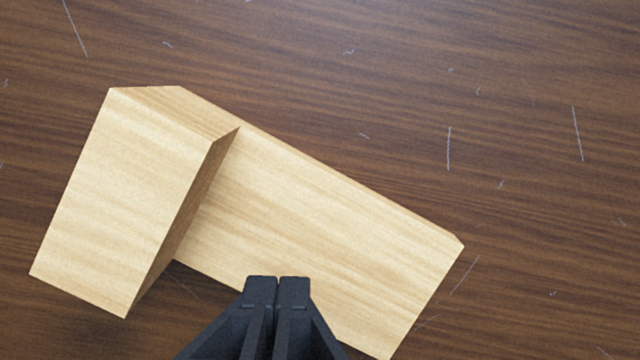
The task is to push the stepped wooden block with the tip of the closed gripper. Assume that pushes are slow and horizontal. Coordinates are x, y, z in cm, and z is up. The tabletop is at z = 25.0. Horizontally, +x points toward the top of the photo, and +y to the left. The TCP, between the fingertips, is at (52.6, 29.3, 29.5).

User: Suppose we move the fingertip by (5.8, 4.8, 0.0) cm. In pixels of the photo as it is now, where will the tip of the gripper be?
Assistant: (107, 118)

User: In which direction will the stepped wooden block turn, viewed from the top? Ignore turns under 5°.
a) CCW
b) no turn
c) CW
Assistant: b
